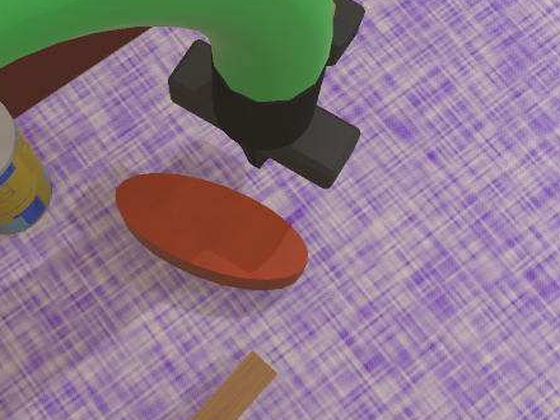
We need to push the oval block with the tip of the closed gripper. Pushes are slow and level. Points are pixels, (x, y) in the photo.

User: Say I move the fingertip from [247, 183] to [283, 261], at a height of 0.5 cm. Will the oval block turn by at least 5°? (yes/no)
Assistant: yes
